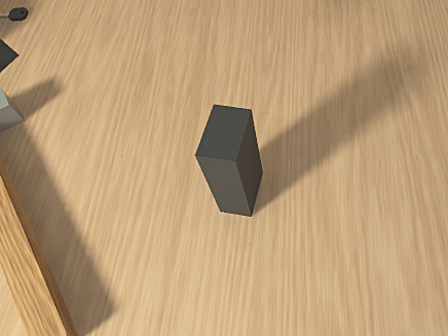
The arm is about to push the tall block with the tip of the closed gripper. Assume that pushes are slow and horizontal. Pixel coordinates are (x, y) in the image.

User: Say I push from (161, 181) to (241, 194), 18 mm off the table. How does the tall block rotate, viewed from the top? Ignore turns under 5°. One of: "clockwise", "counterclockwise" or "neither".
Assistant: counterclockwise

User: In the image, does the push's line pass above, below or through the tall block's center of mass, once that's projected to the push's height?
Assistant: Below it

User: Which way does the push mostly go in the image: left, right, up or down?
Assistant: right
